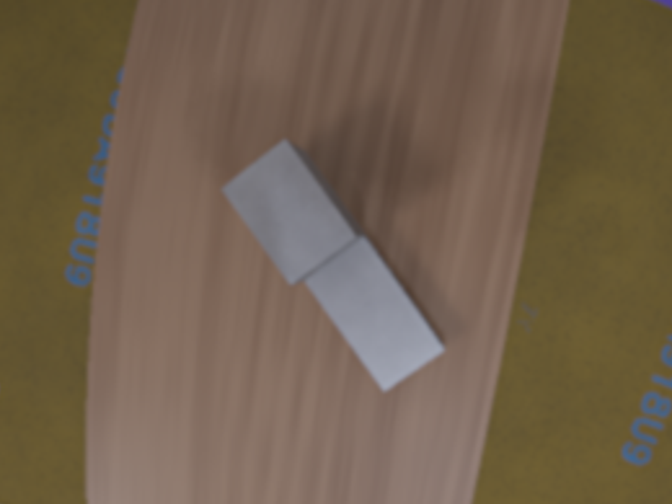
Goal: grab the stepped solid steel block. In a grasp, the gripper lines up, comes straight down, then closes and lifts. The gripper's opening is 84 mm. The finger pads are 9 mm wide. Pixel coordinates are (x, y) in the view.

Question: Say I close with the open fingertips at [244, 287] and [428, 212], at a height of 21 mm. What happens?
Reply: It's held firmly, and lifts cleanly.
